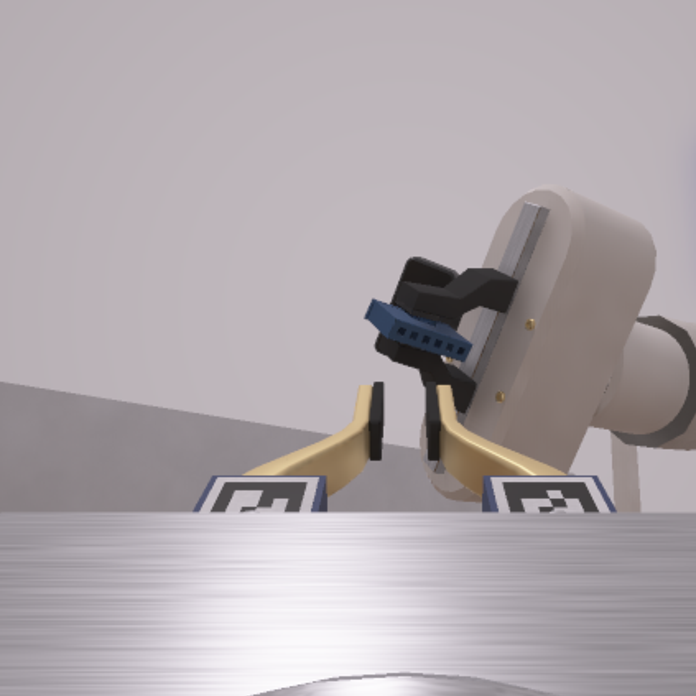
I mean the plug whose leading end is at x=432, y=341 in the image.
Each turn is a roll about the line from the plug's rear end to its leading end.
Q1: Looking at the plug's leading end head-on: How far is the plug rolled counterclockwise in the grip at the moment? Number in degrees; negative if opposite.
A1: -4

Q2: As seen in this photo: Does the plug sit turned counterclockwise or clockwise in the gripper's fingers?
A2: Clockwise

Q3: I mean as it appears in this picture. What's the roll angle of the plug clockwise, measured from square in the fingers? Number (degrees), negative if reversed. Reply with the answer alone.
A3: 4
